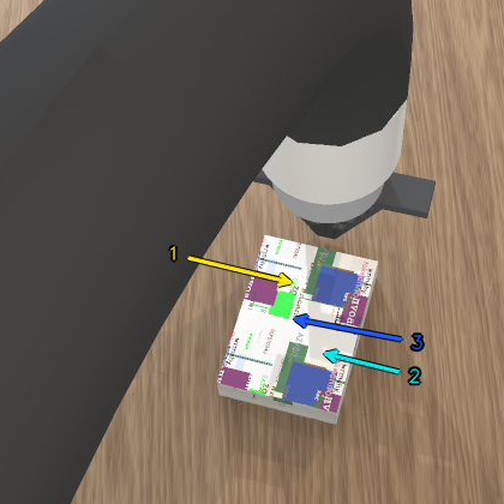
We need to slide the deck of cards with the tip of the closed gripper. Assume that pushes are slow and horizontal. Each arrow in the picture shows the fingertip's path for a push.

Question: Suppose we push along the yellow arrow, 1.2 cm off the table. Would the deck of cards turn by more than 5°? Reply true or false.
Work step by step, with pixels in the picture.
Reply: The push goes from (189, 258) to (289, 282).
In the picture, it goes mostly right.
The center of mass is at (299, 327).
The push's line passes above the center of mass.
Pushing right, above the center of mass, turns it clockwise.
Answer: true
